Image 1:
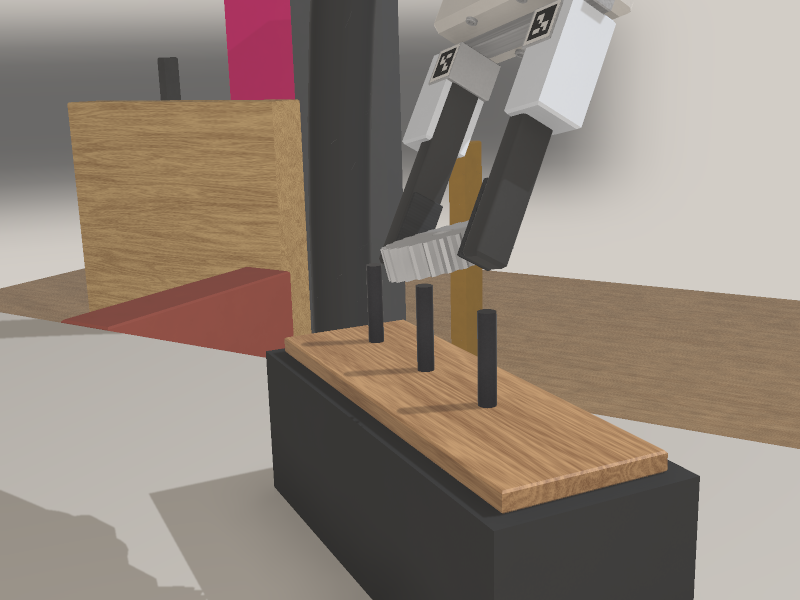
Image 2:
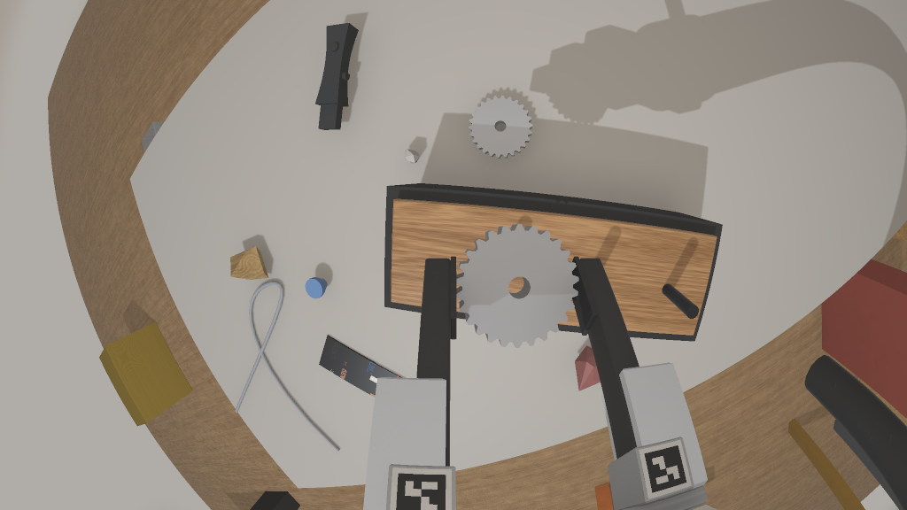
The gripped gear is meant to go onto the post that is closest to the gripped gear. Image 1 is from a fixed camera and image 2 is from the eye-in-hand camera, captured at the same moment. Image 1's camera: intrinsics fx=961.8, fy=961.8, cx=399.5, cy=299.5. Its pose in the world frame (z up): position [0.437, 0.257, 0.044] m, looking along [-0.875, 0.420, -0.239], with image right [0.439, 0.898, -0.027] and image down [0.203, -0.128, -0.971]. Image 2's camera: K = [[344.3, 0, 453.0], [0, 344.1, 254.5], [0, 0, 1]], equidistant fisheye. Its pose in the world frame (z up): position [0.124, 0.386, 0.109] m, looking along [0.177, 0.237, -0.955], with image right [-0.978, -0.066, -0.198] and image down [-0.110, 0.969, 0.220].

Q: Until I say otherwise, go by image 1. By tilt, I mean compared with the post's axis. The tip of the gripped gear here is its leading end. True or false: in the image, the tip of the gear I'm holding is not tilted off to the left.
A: True

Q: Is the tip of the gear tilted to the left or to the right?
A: The tip is tilted to the right.

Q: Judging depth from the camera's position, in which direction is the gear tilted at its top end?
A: Away from the camera's position

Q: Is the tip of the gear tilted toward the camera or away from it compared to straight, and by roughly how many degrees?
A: Toward the camera, 4°

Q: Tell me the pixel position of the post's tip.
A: (486,311)

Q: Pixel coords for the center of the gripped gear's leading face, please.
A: (451,264)

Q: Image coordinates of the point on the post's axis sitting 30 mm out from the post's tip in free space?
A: (486,234)

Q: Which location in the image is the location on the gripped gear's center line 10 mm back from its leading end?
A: (444,238)

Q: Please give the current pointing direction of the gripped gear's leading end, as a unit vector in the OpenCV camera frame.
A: [0.26, 0.95, 0.14]

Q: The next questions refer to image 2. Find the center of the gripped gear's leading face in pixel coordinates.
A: (513,283)

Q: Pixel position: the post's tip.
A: (498,292)

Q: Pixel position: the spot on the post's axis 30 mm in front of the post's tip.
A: (492,316)

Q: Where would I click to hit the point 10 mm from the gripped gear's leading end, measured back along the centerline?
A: (518,286)

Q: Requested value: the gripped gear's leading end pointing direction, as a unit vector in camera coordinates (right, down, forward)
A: [0.00, -0.06, 1.00]

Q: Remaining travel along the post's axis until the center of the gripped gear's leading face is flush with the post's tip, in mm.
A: 18.7 mm

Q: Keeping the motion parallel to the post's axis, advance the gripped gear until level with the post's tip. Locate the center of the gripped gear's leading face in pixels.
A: (515,271)

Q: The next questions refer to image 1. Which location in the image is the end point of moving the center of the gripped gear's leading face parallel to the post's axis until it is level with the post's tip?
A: (451,311)

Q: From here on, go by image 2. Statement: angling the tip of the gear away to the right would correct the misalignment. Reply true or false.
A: true

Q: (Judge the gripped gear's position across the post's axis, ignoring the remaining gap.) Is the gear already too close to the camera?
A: Yes

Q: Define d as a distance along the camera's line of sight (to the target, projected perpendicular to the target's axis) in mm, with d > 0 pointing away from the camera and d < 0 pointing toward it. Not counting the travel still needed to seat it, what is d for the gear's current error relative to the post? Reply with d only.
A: -11.8
